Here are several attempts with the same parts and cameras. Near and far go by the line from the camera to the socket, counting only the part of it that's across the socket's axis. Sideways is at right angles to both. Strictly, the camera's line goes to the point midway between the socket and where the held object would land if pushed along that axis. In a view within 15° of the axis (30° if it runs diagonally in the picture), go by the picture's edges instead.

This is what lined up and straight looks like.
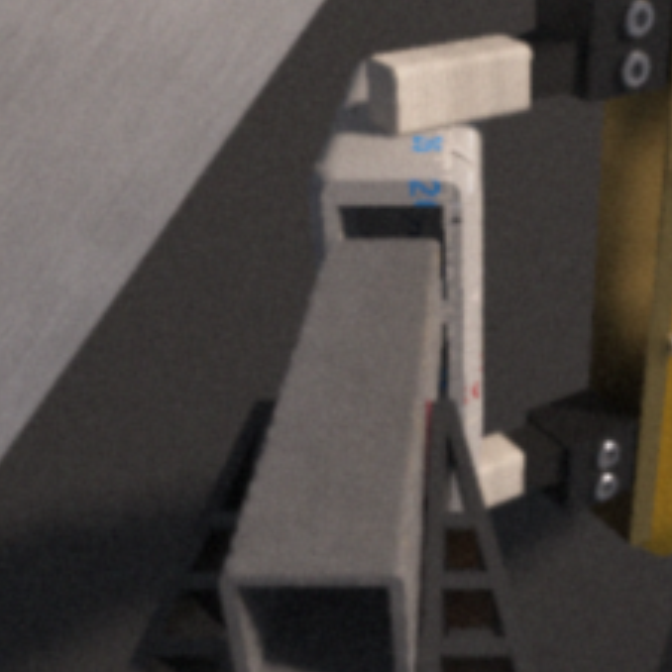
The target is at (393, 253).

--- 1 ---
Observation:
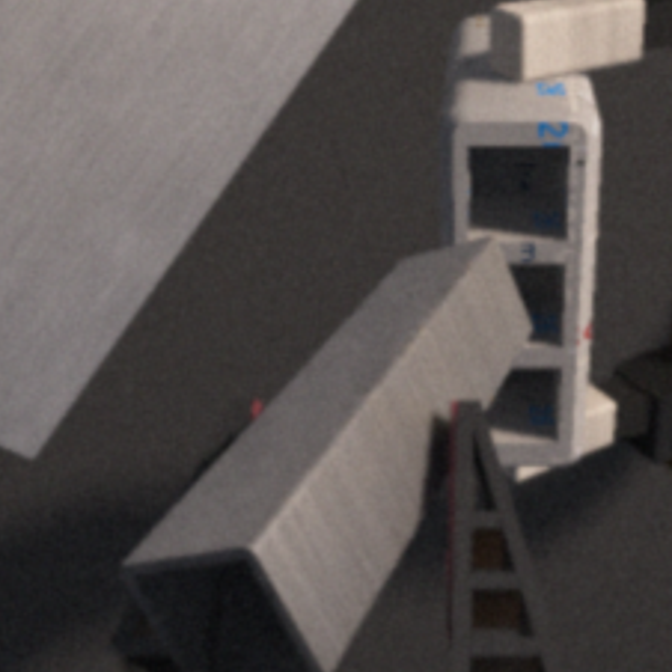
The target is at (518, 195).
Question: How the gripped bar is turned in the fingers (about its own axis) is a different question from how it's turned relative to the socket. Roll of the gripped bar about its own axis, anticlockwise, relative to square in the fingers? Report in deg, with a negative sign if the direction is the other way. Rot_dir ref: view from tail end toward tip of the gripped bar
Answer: 23
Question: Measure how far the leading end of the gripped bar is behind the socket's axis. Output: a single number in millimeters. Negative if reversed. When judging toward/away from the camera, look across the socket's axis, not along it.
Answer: 6

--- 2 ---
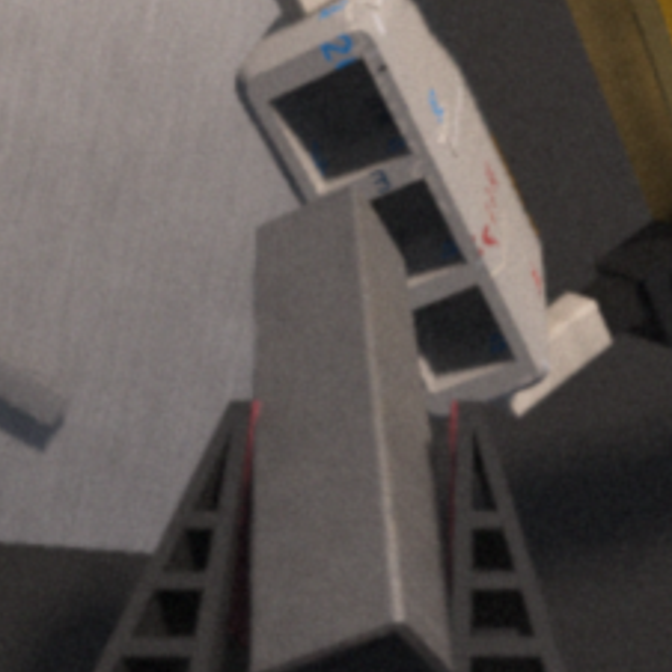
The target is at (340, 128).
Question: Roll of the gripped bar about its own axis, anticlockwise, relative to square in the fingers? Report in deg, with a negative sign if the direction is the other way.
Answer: 22
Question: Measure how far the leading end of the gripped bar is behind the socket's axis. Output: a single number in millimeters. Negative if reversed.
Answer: 9

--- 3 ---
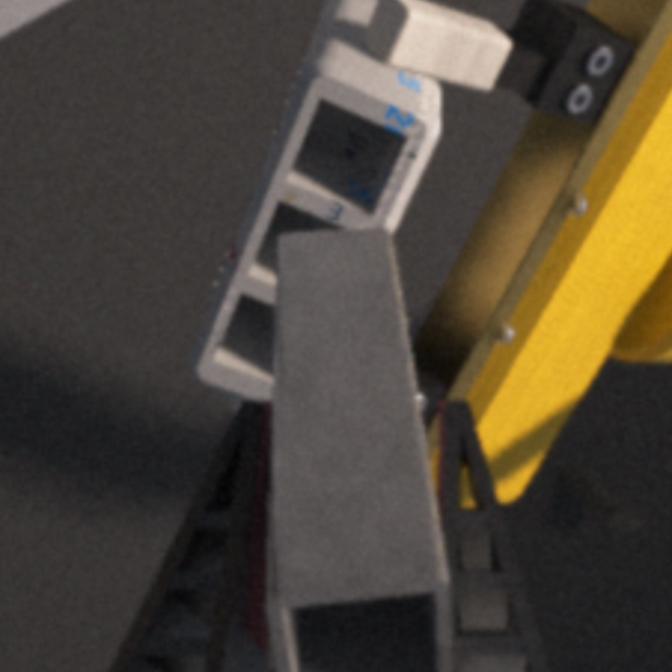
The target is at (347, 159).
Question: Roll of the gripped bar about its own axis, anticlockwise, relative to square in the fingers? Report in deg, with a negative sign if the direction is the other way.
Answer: 0
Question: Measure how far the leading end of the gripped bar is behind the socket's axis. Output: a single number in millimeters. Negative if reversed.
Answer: 3

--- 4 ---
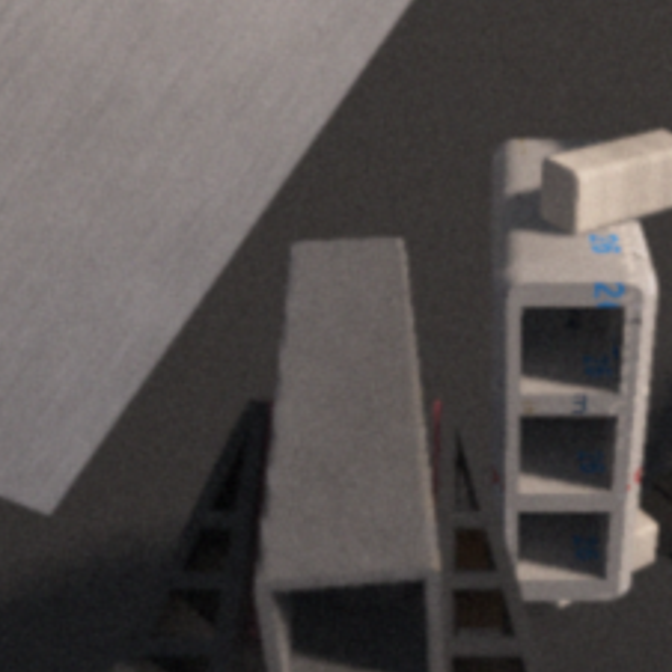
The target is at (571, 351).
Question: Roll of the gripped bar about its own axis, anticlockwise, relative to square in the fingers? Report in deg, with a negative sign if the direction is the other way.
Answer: 0
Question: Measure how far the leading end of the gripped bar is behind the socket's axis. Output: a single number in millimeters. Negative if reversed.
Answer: -12

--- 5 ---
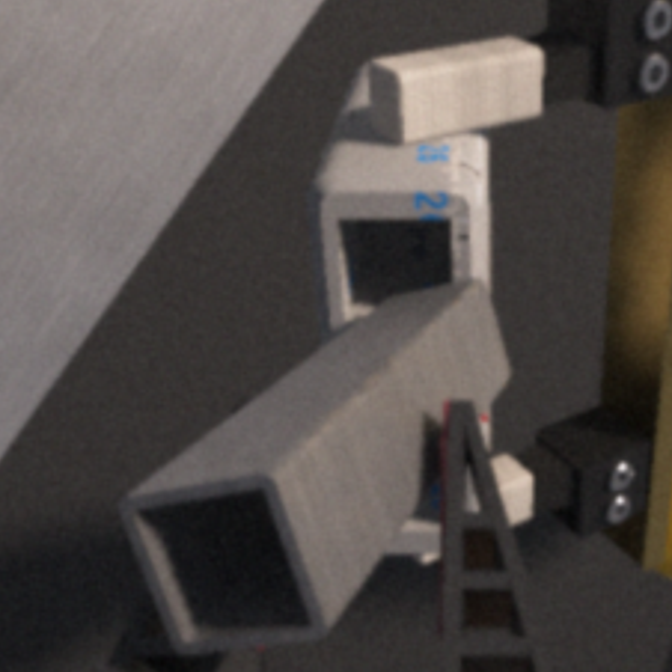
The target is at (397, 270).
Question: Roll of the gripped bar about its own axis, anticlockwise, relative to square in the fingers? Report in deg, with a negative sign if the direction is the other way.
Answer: 16
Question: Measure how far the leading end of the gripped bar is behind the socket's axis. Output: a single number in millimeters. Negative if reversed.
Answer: 8

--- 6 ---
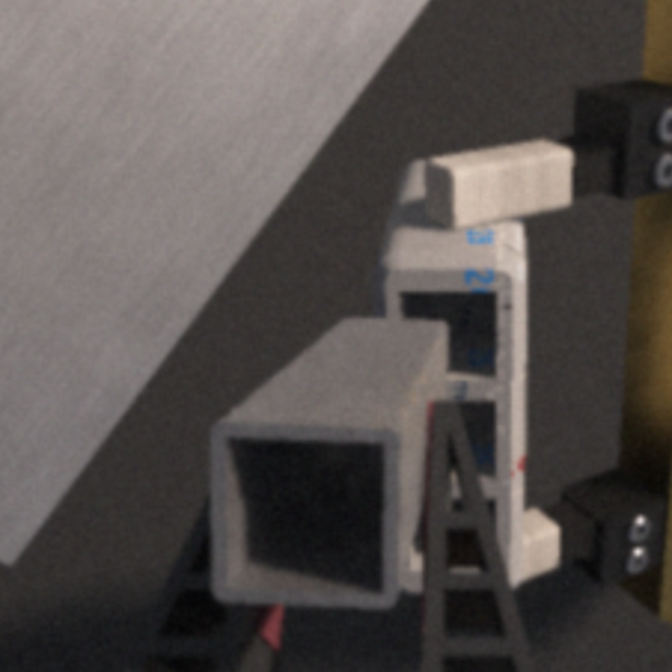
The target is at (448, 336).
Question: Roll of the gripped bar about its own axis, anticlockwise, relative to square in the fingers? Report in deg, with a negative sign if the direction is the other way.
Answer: -2
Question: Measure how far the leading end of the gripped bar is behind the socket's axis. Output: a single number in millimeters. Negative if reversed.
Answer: -2

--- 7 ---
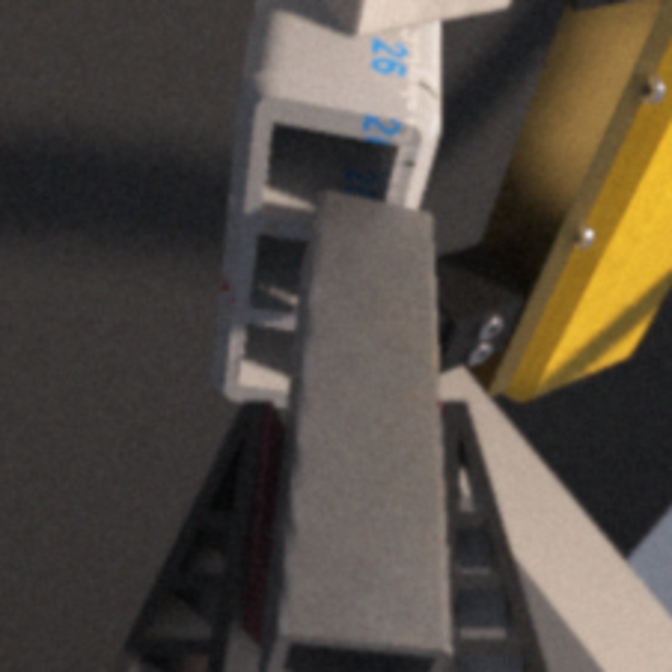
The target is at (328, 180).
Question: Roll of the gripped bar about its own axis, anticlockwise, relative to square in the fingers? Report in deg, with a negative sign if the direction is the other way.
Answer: -17
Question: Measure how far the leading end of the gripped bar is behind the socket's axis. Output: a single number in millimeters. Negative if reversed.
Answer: 10
